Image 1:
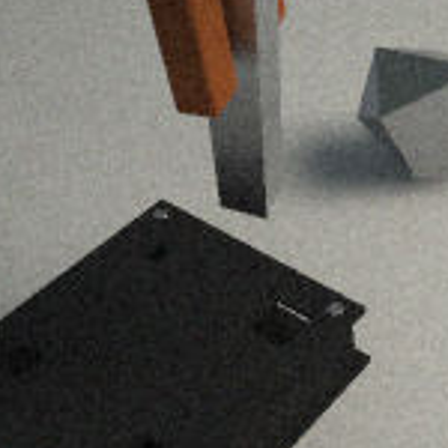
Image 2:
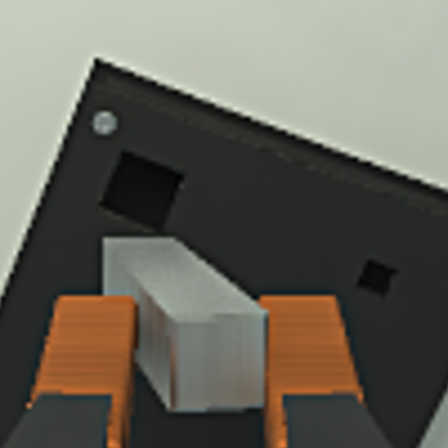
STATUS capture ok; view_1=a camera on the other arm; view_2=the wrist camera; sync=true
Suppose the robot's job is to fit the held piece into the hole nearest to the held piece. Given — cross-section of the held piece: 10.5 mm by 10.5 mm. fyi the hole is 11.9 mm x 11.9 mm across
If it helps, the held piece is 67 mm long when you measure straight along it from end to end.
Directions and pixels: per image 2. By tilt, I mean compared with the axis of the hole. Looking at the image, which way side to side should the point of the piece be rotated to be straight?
Right
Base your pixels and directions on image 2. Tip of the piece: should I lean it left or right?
Right.
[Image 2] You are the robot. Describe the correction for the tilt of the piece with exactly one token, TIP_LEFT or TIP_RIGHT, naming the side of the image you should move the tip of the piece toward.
TIP_RIGHT
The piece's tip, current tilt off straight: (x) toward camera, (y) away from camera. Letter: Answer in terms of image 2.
y
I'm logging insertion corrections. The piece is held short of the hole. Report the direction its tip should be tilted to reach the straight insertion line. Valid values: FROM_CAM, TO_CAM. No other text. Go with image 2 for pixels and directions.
TO_CAM
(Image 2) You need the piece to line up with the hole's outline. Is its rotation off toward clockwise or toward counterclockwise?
It's off toward counterclockwise.
